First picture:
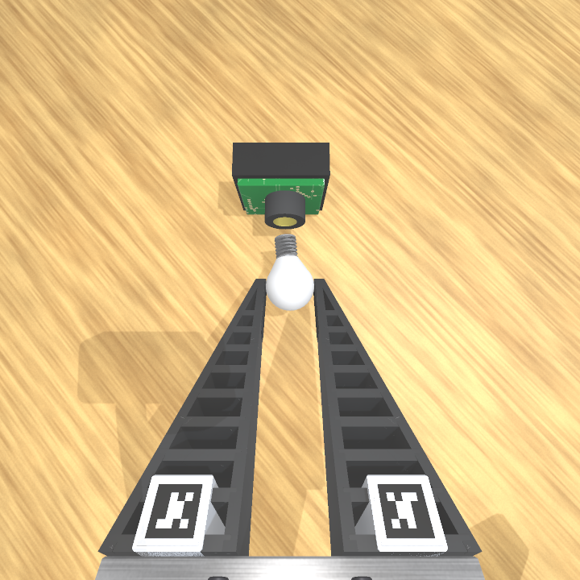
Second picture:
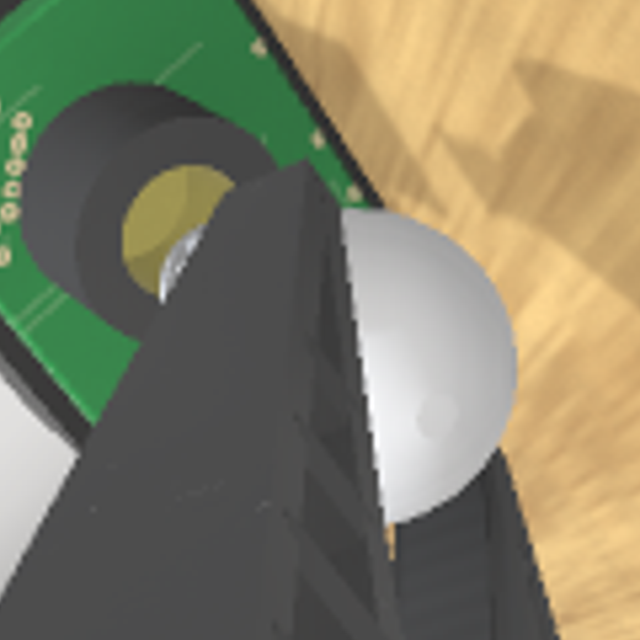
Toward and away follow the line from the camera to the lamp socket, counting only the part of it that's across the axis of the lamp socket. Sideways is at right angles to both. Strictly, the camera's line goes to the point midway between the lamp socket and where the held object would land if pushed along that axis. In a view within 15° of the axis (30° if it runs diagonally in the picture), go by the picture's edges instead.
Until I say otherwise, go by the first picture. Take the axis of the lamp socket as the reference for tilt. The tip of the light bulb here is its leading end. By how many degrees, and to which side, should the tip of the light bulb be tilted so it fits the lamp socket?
6° to the right
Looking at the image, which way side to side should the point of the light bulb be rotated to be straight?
Right
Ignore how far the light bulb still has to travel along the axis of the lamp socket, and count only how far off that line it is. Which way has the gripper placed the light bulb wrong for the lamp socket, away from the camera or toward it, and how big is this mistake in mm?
Toward the camera, 2 mm.
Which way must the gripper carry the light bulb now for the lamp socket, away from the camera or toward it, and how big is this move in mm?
Away from the camera, 2 mm.
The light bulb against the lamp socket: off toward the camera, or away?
toward the camera
